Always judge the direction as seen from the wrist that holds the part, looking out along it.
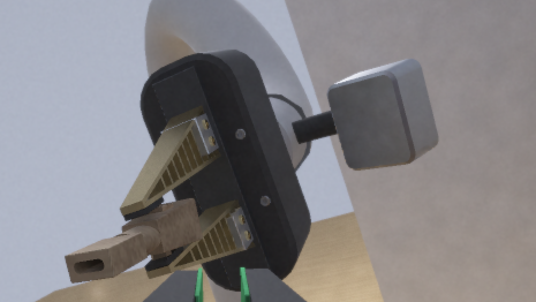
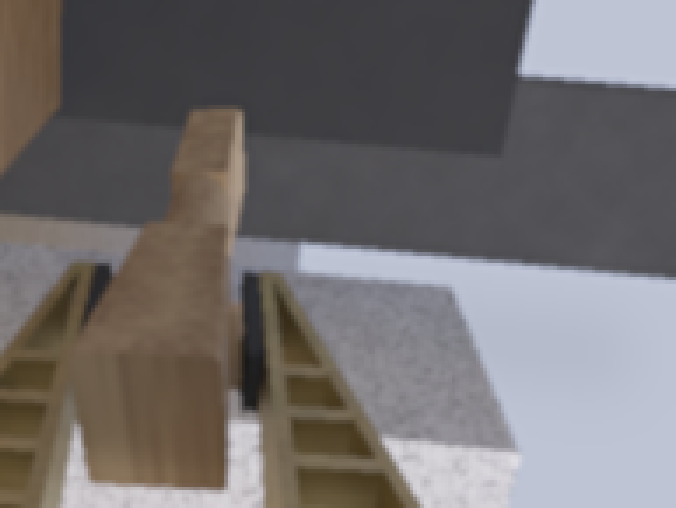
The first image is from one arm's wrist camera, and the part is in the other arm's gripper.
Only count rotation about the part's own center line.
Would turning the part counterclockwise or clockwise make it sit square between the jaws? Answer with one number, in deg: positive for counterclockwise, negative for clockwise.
-7
